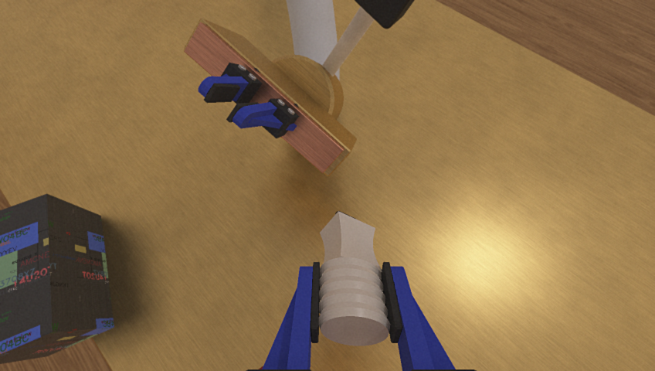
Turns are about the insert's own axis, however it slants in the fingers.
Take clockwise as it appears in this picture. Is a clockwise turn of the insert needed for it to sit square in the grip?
No
